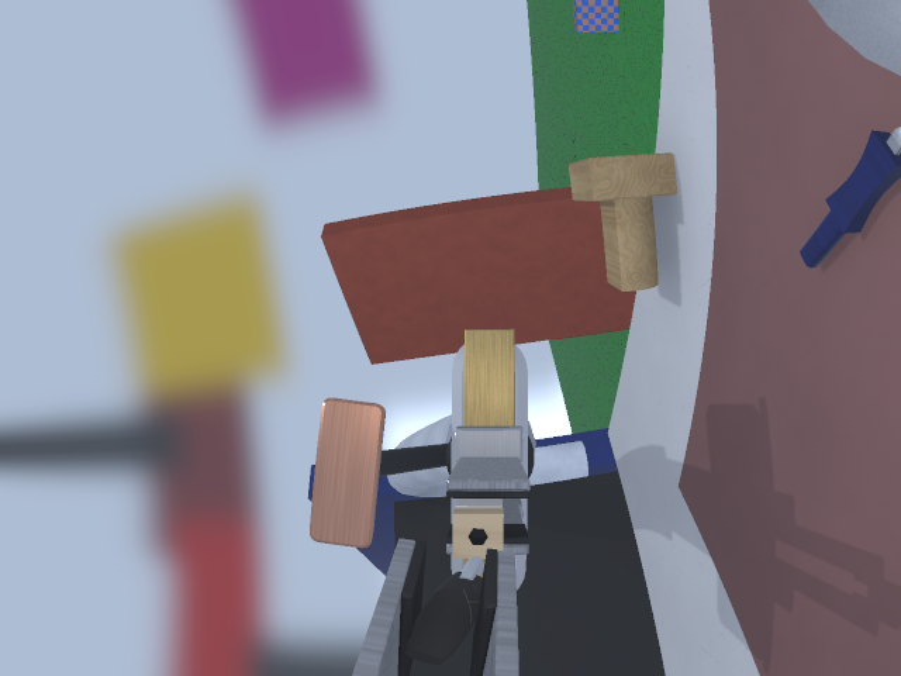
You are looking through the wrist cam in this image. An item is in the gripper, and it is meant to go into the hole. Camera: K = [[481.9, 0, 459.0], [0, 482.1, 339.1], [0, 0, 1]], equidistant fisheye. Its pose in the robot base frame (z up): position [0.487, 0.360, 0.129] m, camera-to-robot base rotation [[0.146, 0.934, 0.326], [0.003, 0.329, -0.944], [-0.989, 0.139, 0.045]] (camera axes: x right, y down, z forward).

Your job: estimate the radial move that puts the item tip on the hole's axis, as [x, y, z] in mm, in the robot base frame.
[-3.0, -1.5, -0.5]
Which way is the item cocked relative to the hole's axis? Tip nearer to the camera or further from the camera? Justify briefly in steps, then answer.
Tip at x=476, y=563
30 mm back along its center line: x=430, y=647
If it were straight, that would be at x=469, y=624
The difference has a component of 31.0 px further from the camera
At about 5.29 px/mm, that's 31.0 / 5.29 = 5.9 mm
Its rear end leans asin(5.9 / 30) = 11° that way, so its tip points nearer to the camera
=> Nearer
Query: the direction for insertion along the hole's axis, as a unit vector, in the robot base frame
[0.45, -0.89, 0.00]
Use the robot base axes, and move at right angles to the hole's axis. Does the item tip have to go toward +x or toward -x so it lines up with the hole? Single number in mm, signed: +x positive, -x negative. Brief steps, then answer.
Move to the right ≈ -0.3 mm, along [0.20, 0.11, -0.97]
Move further from the camera ≈ -3.3 mm, along [0.87, 0.44, 0.22]
x: -0.3 × 0.2 + -3.3 × 0.87 = -2.9 mm
=> -2.9
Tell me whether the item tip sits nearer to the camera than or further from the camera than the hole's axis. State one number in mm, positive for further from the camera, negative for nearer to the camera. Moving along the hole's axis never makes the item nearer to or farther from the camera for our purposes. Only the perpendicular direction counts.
+3.3
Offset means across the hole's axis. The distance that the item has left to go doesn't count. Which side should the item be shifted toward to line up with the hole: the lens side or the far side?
the lens side
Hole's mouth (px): x=478, y=536
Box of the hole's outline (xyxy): [468, 528, 487, 545]
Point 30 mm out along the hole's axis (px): x=472, y=583
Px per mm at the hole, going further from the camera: 4.1
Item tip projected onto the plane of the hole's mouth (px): x=477, y=550
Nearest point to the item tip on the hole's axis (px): x=476, y=548
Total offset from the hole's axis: 3.4 mm
